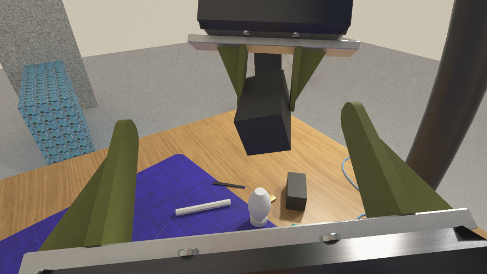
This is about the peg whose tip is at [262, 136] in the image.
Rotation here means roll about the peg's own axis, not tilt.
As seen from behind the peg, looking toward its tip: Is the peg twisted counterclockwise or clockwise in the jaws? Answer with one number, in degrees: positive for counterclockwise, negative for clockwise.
-17.2
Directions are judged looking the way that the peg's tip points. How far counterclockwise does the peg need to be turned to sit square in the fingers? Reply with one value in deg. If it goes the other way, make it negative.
17.2
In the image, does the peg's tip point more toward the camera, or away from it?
toward
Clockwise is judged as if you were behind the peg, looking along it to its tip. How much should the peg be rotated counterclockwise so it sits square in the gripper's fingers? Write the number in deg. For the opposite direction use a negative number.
17.2
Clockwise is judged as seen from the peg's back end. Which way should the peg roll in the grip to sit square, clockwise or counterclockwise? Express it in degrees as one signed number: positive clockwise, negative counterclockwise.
-17.2
